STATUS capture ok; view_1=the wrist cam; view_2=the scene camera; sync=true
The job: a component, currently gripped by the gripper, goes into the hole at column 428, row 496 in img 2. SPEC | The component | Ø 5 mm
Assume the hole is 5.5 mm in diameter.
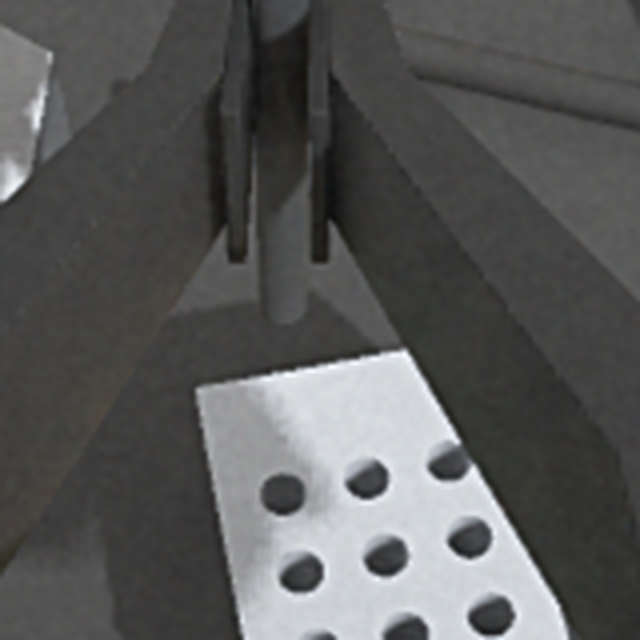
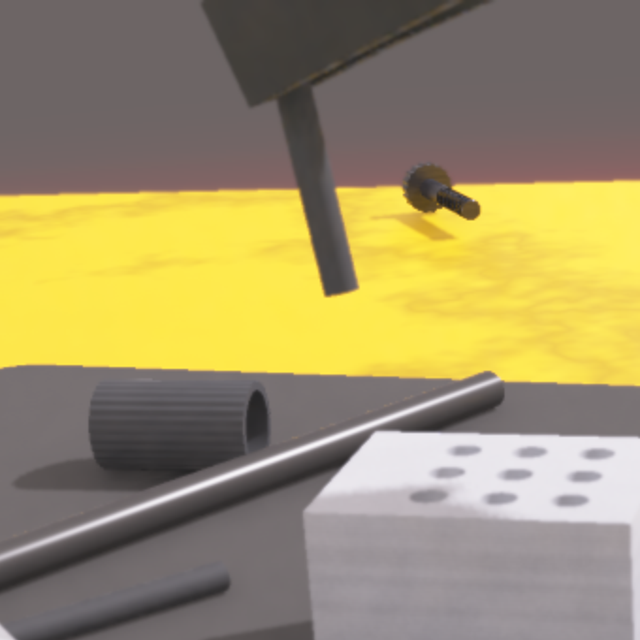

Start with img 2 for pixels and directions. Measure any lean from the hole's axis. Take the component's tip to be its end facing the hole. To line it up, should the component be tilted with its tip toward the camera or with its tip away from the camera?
Tilt it 6.4° with its tip away from the camera.

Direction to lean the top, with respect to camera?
Toward the camera.

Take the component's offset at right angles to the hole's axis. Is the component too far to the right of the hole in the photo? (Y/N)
N

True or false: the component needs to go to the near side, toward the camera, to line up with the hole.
True

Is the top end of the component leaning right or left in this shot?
Left.

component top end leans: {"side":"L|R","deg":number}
{"side":"L","deg":9.0}
